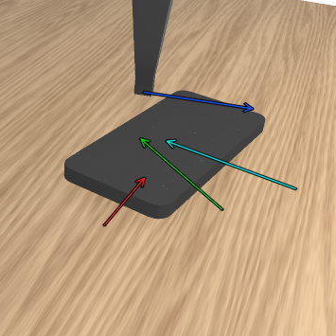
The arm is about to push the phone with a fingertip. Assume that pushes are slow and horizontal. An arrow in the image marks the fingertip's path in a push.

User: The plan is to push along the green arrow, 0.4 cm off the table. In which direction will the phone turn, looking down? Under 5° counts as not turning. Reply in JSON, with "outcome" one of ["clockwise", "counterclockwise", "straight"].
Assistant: {"outcome": "clockwise"}
